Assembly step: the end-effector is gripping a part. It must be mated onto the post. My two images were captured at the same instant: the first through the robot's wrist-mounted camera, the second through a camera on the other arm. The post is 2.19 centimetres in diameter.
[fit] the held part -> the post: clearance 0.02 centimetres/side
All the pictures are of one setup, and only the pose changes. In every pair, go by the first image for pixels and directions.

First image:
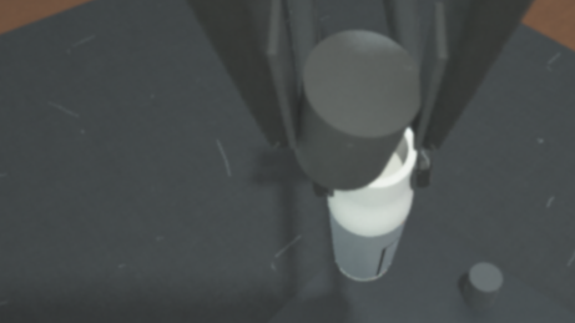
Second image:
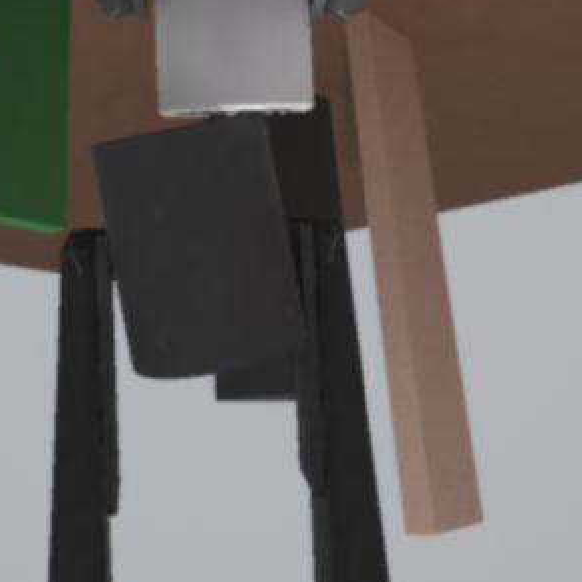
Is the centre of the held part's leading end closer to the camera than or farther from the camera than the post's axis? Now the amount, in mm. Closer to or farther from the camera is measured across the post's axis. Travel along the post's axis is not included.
Closer, 1.0 mm
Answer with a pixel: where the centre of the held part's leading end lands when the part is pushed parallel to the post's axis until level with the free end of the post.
[342, 149]

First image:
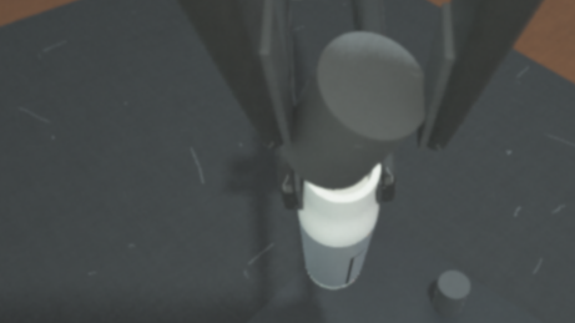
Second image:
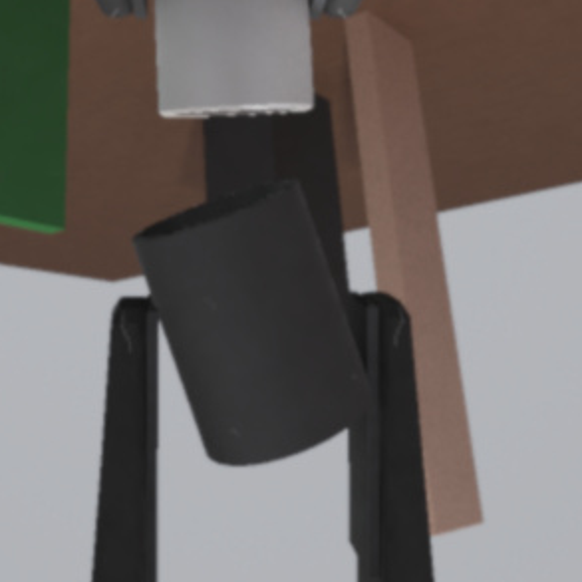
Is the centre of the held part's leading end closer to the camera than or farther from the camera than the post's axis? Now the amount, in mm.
Closer, 0.4 mm
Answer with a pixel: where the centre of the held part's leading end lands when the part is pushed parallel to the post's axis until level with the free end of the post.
[328, 165]
